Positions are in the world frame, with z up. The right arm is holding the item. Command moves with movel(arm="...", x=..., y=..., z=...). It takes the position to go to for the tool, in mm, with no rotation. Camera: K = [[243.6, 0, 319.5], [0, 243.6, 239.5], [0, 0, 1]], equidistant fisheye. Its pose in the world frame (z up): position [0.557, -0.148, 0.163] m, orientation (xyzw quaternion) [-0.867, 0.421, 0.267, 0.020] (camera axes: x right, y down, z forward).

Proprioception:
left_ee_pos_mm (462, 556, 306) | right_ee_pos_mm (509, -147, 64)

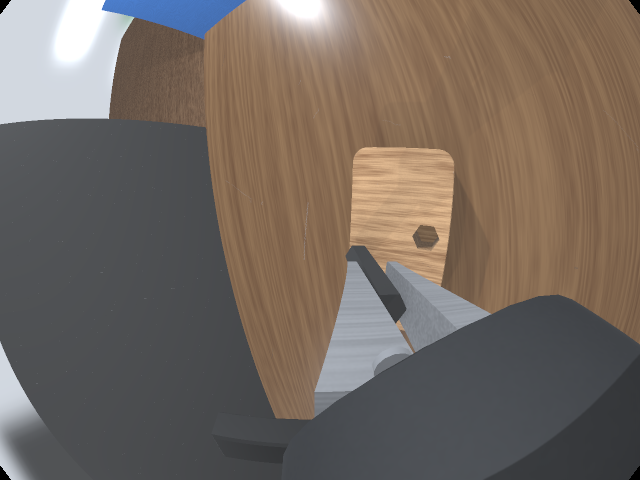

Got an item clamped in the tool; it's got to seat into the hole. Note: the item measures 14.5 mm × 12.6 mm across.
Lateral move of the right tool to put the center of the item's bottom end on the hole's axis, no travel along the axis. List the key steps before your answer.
Now at (509, -147, 64)
Move by (33, -23, 0)
x: 509 + 33 = 542
y: -147 - 23 = -170
z: 64 + 0 = 64
Answer: movel(arm="right", x=542, y=-170, z=64)
